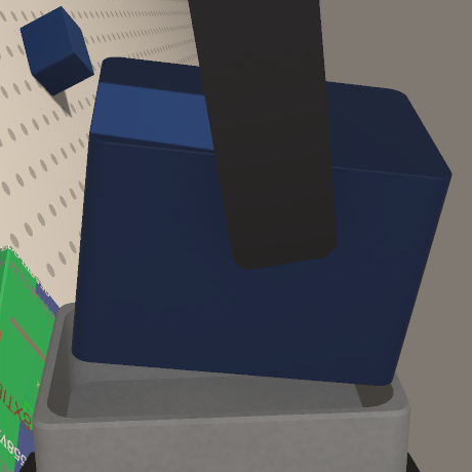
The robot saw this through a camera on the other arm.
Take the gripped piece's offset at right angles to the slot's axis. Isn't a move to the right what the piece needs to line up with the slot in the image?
No

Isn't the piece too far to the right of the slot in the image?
Yes

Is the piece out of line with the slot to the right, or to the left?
right

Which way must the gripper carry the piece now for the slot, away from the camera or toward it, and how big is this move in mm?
Away from the camera, 0.9 mm.

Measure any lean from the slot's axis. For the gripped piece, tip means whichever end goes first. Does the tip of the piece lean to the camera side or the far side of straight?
It leans to the far side, by 7°.

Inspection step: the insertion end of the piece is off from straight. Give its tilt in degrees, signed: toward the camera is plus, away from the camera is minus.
-7°

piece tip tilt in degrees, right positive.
-8

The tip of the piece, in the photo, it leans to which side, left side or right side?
left

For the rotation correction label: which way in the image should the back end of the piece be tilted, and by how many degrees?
Left, 8°
